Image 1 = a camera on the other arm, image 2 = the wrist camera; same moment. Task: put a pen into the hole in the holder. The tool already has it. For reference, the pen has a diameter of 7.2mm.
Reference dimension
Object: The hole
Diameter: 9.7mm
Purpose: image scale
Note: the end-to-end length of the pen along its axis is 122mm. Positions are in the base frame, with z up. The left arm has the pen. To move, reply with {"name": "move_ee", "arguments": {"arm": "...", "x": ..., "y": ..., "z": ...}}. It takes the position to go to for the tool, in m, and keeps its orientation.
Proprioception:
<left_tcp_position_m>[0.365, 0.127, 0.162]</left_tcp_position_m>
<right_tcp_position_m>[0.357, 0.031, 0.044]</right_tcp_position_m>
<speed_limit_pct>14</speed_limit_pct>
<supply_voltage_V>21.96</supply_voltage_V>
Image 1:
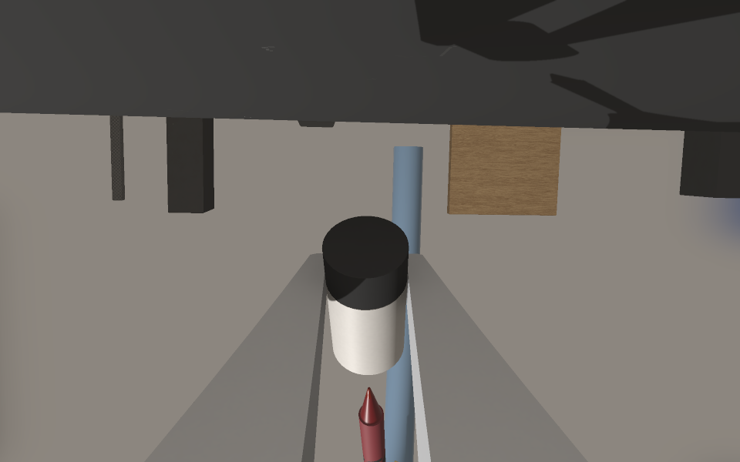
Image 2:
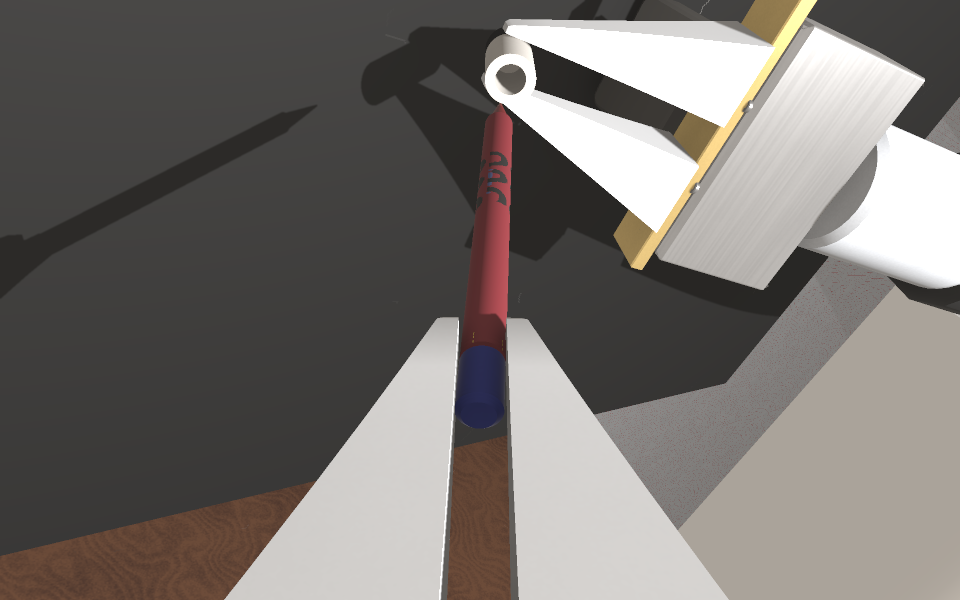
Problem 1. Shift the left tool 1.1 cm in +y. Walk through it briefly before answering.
Now at [0.365, 0.127, 0.162]
Move by [0.000, 0.011, 0.000]
x: 0.365 + 0.000 = 0.365
y: 0.127 + 0.011 = 0.138
z: 0.162 + 0.000 = 0.162
Answer: {"name": "move_ee", "arguments": {"arm": "left", "x": 0.365, "y": 0.138, "z": 0.162}}
